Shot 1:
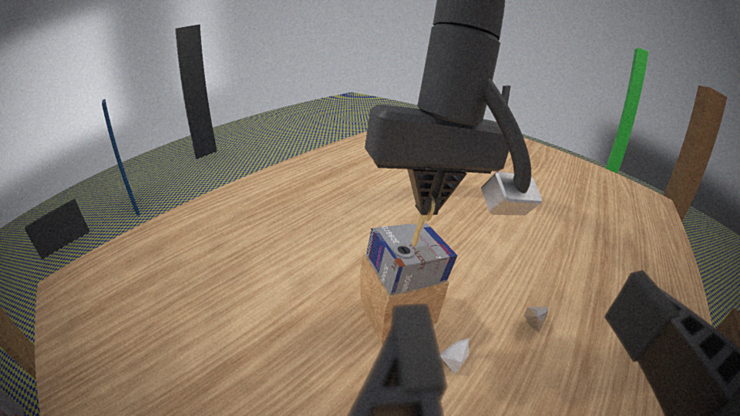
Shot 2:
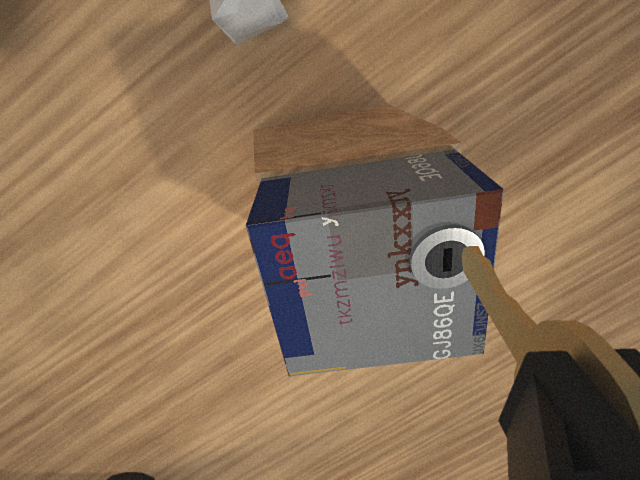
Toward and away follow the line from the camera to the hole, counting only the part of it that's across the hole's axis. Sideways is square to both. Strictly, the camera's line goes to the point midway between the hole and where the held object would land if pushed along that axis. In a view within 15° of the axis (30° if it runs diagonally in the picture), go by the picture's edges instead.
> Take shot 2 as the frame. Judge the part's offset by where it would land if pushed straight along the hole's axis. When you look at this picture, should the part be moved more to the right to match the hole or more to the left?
left
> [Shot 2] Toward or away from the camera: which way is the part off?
Toward the camera
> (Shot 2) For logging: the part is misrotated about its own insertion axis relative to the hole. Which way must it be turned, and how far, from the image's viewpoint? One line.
counterclockwise 8 degrees
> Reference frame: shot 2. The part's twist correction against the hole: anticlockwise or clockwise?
The twist correction is anticlockwise.
